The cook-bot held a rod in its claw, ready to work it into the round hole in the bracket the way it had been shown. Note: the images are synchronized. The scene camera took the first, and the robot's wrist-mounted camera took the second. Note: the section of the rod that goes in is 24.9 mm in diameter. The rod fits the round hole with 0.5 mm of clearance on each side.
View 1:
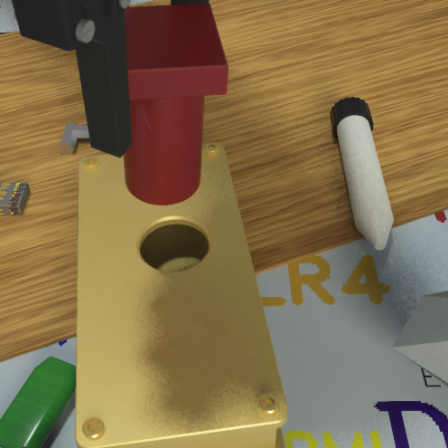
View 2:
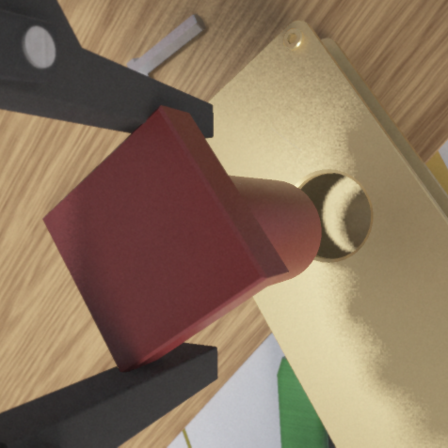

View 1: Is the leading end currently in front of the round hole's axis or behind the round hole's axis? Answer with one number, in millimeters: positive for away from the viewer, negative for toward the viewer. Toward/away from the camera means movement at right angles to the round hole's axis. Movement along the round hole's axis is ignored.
-3

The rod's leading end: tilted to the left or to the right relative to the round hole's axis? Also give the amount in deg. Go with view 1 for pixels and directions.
4.1 degrees left

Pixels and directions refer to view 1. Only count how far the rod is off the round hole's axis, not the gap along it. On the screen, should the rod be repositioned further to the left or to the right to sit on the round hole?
It should be repositioned further to the right.

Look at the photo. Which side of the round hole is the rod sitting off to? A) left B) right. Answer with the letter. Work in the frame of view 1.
A

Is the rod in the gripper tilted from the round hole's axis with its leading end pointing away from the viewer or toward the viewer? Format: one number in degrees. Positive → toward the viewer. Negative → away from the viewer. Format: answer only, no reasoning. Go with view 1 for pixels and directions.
-2.9
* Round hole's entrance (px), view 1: (173, 242)
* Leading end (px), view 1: (162, 177)
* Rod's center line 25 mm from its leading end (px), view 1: (162, 118)
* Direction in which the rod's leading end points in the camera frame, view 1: [-0.03, 0.69, 0.72]
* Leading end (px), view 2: (271, 231)
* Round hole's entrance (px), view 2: (326, 216)
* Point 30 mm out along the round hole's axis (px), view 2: (279, 217)
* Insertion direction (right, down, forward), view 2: [0.58, -0.02, 0.81]
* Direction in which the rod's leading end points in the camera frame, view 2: [0.51, -0.03, 0.86]
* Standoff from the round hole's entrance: 35 mm
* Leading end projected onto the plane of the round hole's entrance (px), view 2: (327, 226)
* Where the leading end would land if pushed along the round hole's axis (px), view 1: (170, 249)

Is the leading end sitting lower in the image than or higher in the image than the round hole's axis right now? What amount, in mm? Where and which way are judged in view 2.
3 mm lower

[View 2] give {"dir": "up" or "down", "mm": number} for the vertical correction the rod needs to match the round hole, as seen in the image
{"dir": "up", "mm": 3}

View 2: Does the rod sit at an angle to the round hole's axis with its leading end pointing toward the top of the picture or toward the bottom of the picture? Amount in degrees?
0.6 degrees up
